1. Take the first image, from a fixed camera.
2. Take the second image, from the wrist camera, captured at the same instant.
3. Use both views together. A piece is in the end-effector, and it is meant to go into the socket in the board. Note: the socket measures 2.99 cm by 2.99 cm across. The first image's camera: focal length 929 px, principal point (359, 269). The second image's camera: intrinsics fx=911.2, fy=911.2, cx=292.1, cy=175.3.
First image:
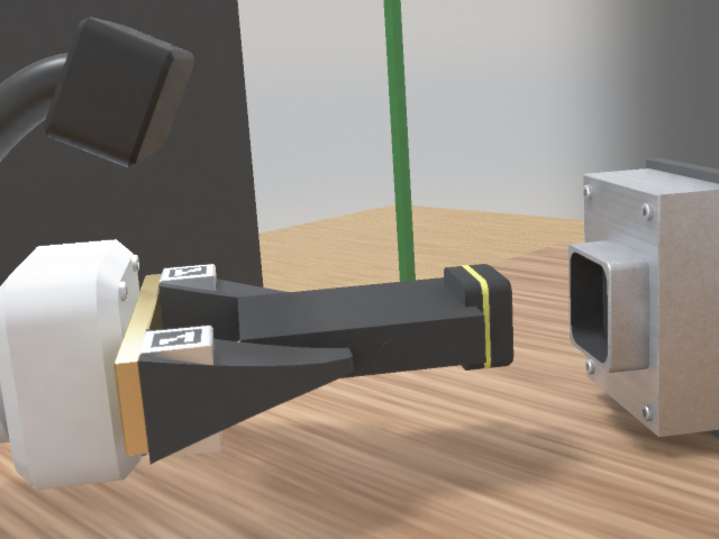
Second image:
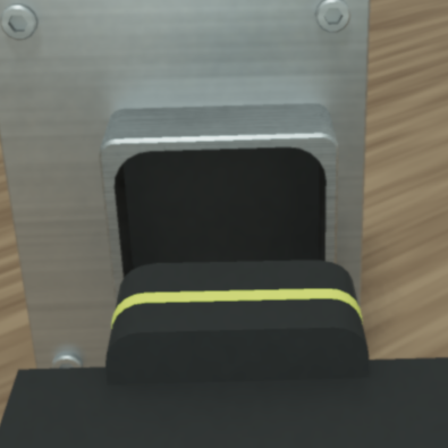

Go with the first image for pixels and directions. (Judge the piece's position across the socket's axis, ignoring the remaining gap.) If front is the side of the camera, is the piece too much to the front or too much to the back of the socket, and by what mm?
Too much to the front, 2 mm.
